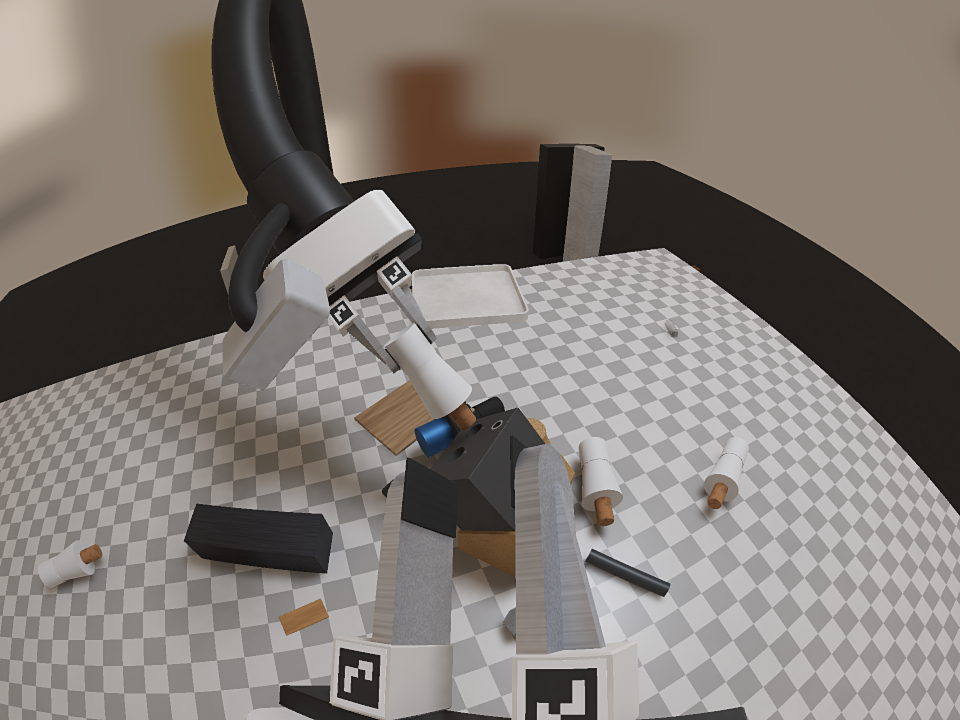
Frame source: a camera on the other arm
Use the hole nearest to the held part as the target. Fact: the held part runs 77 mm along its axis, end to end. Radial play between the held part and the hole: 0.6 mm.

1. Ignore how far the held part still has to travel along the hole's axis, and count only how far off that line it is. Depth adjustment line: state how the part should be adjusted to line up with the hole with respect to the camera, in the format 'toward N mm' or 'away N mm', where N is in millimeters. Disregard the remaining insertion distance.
away 5 mm
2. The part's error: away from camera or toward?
Toward the camera.
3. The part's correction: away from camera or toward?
Away from the camera.
